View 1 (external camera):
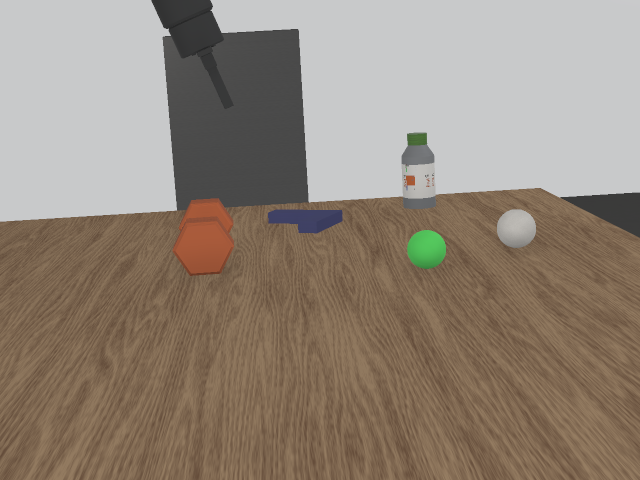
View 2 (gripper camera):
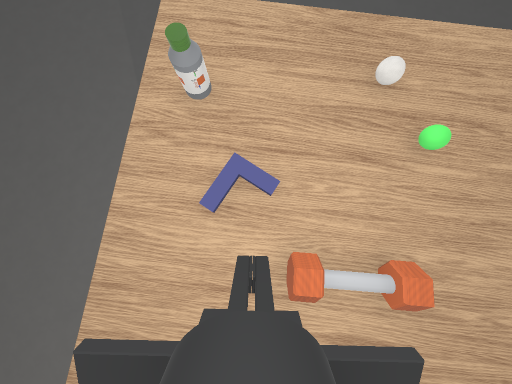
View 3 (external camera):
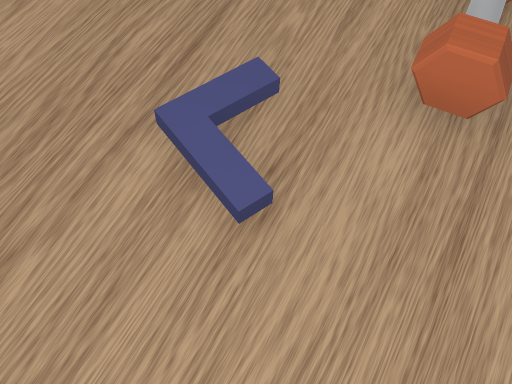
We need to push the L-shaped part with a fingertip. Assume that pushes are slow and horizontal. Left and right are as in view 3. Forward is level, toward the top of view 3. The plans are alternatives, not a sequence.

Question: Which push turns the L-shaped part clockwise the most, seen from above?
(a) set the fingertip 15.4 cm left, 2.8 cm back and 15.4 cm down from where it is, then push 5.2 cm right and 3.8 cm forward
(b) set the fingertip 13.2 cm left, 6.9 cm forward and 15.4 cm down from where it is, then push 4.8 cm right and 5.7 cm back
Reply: (b)

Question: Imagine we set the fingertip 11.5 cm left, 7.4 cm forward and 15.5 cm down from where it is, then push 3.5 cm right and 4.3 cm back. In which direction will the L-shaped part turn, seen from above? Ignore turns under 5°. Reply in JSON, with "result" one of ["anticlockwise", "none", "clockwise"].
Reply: {"result": "clockwise"}

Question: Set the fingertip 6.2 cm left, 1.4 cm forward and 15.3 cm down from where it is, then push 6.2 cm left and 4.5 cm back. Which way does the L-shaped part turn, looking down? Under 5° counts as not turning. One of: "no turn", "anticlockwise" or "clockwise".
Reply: clockwise

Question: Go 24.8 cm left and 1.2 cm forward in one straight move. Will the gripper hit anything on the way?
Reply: No.

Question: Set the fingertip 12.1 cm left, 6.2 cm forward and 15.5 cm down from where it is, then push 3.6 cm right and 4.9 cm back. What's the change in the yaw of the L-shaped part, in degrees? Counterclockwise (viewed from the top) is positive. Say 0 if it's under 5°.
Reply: -19

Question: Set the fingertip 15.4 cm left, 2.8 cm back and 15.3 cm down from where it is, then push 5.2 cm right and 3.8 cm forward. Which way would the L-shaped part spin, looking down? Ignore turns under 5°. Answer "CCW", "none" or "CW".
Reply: none

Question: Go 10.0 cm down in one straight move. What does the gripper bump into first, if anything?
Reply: Nothing

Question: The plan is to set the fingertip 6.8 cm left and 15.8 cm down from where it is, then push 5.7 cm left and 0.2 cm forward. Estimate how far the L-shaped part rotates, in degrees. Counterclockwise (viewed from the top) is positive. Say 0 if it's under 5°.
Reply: -35

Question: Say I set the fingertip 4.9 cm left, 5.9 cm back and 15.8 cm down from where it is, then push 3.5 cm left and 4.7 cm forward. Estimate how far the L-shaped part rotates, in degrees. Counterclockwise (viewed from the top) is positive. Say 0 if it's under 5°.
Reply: 0

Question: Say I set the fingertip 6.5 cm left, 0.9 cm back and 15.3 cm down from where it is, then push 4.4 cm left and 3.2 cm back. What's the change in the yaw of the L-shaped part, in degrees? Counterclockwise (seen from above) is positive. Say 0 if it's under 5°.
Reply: -35

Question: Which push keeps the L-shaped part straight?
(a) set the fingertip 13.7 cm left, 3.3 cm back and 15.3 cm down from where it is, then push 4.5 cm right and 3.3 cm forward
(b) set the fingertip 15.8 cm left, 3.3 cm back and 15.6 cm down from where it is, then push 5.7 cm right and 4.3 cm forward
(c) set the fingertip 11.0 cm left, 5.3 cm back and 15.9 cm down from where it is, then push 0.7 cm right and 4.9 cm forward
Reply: (b)
